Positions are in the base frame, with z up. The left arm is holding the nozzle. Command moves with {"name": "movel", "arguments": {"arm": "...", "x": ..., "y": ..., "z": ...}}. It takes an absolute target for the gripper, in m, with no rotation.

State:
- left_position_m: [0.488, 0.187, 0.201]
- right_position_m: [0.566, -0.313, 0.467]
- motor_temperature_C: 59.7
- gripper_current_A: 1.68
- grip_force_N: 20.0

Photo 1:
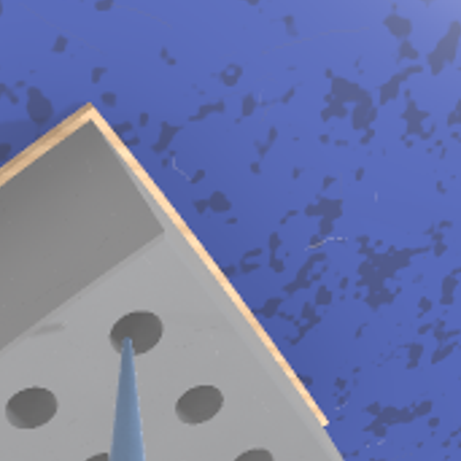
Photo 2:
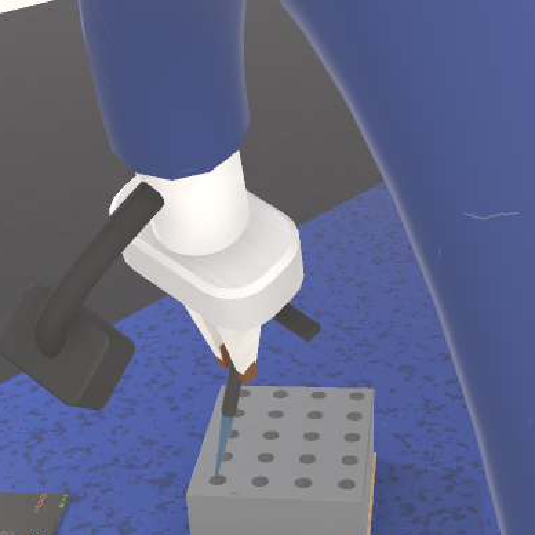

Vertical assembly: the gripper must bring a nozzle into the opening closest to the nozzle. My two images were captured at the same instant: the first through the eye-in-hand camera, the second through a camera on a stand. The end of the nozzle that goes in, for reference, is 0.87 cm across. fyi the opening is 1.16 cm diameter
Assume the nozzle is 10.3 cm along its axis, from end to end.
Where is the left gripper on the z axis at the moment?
0.201
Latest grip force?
20.0 N
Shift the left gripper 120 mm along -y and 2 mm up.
{"name": "movel", "arguments": {"arm": "left", "x": 0.488, "y": 0.067, "z": 0.203}}
